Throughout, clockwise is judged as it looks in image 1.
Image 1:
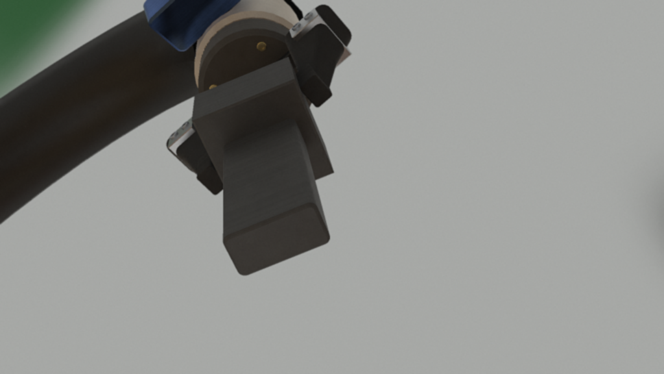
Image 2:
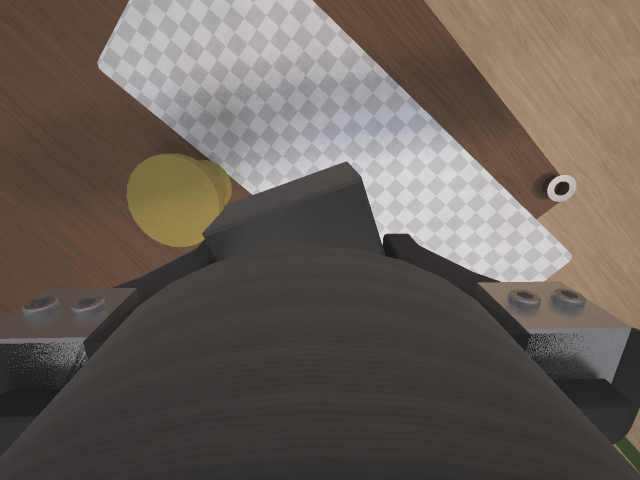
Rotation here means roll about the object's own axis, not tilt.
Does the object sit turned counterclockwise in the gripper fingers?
No
